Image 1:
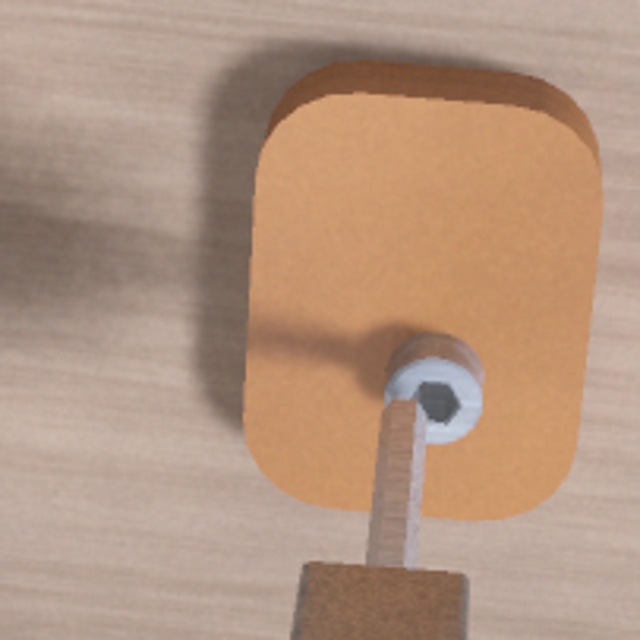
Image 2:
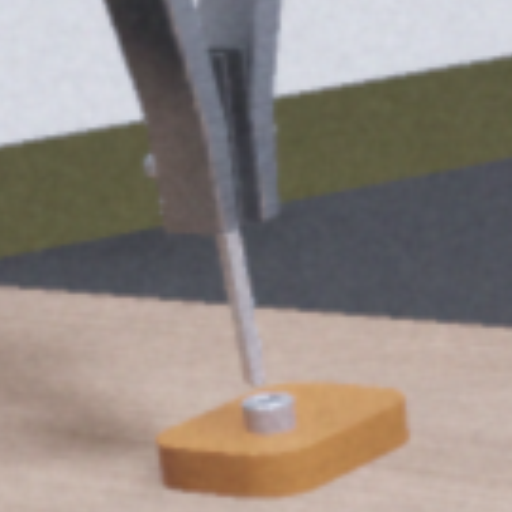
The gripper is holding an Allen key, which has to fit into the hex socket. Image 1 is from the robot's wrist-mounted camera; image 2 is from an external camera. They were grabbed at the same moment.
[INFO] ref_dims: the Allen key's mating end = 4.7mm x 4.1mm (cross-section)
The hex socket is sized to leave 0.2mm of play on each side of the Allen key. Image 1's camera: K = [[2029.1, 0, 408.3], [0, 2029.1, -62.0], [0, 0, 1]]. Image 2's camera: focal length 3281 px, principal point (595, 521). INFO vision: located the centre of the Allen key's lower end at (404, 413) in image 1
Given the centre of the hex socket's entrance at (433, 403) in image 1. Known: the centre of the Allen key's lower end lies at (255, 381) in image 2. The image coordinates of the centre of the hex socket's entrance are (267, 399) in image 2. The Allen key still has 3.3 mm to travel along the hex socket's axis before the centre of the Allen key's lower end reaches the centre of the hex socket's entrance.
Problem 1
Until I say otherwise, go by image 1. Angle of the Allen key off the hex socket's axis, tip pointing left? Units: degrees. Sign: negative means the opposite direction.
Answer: -0.3
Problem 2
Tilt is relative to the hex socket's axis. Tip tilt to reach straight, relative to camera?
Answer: 6.1° away from the camera.
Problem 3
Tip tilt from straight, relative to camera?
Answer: 6.1° toward the camera.
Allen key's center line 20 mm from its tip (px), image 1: (392, 549)
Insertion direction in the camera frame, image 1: [0.04, -0.31, 0.95]
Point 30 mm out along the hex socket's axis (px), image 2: (250, 250)
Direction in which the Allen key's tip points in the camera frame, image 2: [0.13, 0.91, 0.38]
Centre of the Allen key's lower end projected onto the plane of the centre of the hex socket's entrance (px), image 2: (257, 397)
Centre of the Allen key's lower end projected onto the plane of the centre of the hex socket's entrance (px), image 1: (405, 396)
